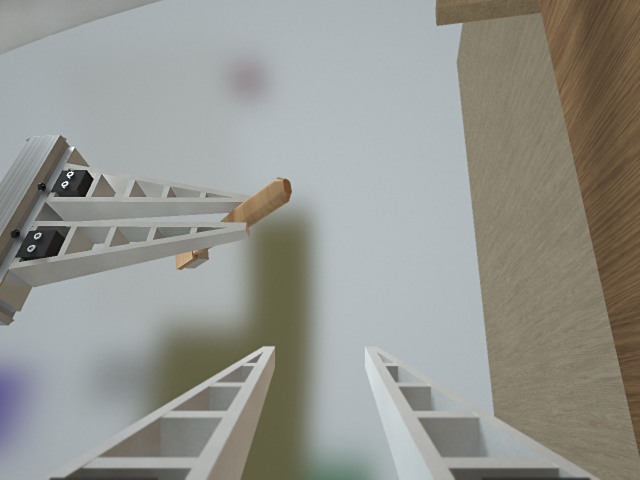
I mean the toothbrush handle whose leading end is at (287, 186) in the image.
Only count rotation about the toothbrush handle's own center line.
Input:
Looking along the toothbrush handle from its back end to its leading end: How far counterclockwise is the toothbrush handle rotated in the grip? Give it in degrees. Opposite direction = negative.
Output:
-20

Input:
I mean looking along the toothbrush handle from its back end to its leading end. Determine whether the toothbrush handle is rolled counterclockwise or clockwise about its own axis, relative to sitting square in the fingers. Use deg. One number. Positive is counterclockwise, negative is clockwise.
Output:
-20

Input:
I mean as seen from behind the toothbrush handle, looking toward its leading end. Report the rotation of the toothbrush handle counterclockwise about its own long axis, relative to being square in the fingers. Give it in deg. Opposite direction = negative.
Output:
-20

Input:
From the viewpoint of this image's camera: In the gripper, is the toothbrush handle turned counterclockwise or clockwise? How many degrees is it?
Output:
Counterclockwise, 20 degrees
